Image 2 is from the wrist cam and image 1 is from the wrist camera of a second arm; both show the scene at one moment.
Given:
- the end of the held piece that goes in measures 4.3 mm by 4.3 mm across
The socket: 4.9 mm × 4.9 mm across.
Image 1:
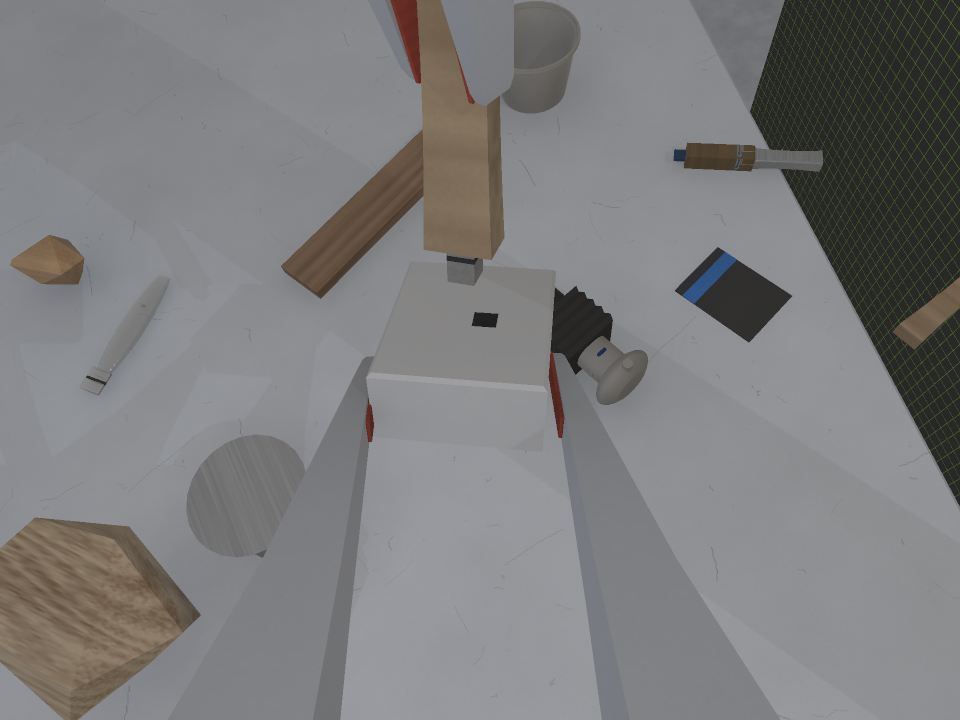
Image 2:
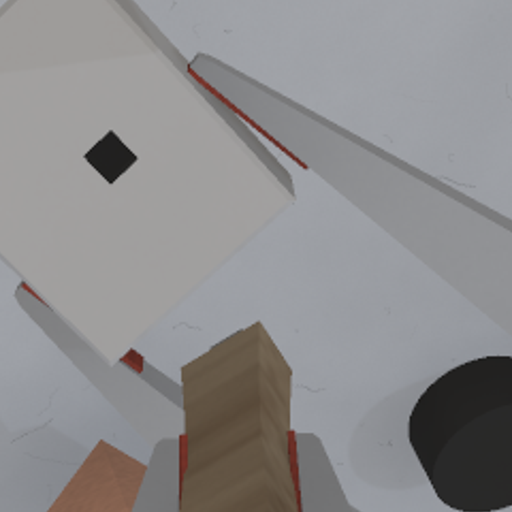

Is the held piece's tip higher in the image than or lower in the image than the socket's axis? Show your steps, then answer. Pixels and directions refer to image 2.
Tip at (236, 352), socket at (110, 157)
Gap along the axis ≈ 24.3 mm
Pushed straight in, it lands at (233, 292)
Its miss has a component of 136.6 px toward the bottom of the picture
Scale that way ≈ 7.73 px/mm
Offset = 136.6 / 7.73 = 17.7 mm
Final answer: Lower
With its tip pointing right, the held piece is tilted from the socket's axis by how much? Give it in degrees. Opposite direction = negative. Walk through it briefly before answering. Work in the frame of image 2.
Tip at (236, 352)
30 mm back along its center line: (237, 452)
If it were straight, that would be at (239, 450)
The difference has a component of 1.7 px left
At about 10.32 px/mm, that's 1.7 / 10.32 = 0.2 mm
Its rear end leans asin(0.2 / 30) = 0° that way
Final answer: 0
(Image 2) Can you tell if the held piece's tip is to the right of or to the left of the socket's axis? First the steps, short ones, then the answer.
Tip at (236, 352), socket at (110, 157)
Gap along the axis ≈ 24.3 mm
Pushed straight in, it lands at (233, 292)
Its miss has a component of 118.6 px right
Scale that way ≈ 7.85 px/mm
Offset = 118.6 / 7.85 = 15.1 mm
Final answer: Right
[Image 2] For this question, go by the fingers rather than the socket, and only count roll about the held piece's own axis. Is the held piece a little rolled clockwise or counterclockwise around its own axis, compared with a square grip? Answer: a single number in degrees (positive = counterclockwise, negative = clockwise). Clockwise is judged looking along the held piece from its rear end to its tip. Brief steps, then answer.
Across its tip, its midline runs from (220, 361) to (251, 342)
Square in the fingers, that would run from (217, 352) to (254, 351)
So it's rolled about 30° counterclockwise
Final answer: 30
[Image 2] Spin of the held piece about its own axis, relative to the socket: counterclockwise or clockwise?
Clockwise
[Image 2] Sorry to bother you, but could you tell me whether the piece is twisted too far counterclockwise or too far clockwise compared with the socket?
Clockwise
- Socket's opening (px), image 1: (485, 319)
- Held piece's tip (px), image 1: (465, 277)
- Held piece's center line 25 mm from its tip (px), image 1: (461, 113)
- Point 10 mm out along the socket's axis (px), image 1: (485, 277)
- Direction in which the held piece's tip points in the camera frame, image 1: [0.01, 0.77, 0.63]
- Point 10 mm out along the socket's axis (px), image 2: (105, 174)
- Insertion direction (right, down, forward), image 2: [-0.05, -0.40, 0.91]
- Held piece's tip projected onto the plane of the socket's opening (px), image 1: (467, 395)
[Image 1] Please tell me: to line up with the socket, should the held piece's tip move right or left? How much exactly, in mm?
Right, 3.4 mm
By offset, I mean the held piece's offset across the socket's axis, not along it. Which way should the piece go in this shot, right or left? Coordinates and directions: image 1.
It should go right.
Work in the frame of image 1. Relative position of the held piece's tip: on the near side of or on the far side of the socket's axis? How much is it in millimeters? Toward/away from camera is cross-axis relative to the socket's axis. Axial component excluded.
Near side, 23.0 mm
